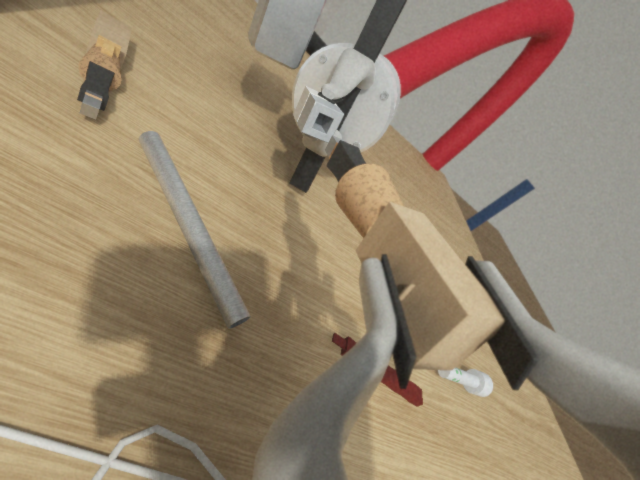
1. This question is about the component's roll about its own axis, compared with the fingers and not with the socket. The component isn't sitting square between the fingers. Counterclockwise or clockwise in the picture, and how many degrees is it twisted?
Clockwise, 25°
